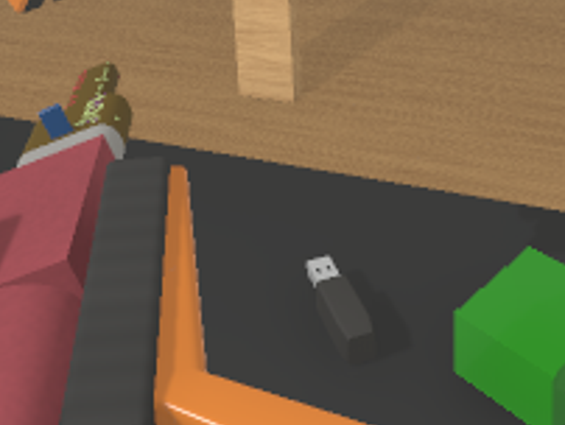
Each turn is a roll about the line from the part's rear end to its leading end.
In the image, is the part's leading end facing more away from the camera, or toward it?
away

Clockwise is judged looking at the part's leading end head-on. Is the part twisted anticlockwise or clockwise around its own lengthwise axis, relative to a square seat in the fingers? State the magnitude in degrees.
20° clockwise
